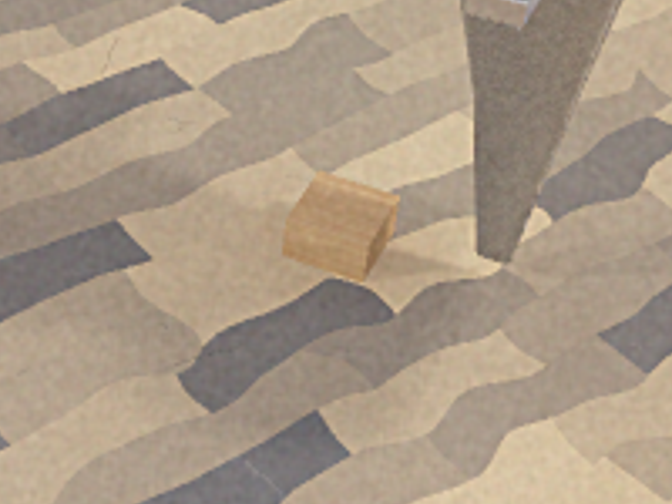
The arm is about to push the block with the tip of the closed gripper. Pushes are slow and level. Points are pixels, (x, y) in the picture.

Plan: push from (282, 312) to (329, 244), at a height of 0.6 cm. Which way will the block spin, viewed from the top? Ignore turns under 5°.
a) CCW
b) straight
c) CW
b

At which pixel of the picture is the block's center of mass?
(340, 225)

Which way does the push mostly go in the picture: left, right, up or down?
up
